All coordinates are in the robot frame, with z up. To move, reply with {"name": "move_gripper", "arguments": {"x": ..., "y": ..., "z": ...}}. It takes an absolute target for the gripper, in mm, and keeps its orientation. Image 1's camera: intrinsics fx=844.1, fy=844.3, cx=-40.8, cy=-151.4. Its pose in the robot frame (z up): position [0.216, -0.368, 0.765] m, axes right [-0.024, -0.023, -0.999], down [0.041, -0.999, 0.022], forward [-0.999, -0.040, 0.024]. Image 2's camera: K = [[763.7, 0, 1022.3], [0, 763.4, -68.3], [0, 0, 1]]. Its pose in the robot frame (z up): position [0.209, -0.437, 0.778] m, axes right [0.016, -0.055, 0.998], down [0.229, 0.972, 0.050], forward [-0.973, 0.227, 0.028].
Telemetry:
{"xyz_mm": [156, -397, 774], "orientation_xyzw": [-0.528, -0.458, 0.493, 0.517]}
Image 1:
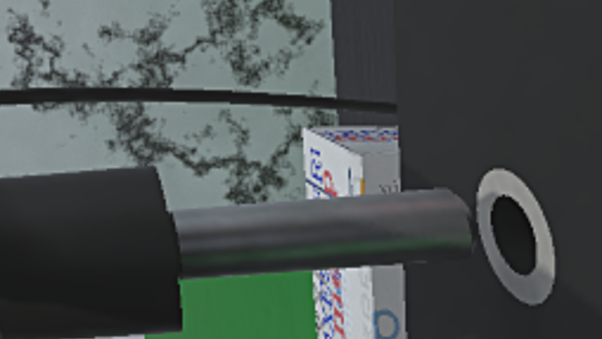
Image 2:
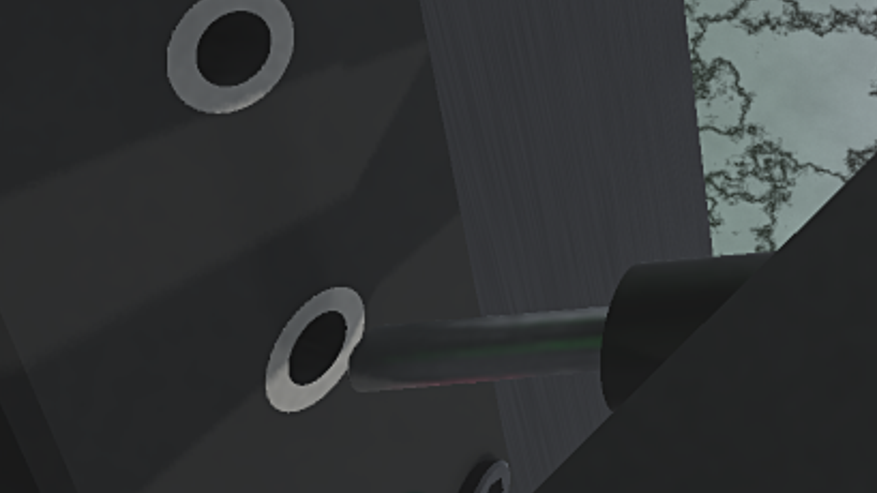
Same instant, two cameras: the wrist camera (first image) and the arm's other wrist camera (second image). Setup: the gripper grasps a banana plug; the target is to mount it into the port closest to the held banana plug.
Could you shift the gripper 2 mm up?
{"name": "move_gripper", "arguments": {"x": 156, "y": -397, "z": 776}}
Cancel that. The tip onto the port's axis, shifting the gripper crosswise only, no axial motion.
{"name": "move_gripper", "arguments": {"x": 156, "y": -398, "z": 774}}
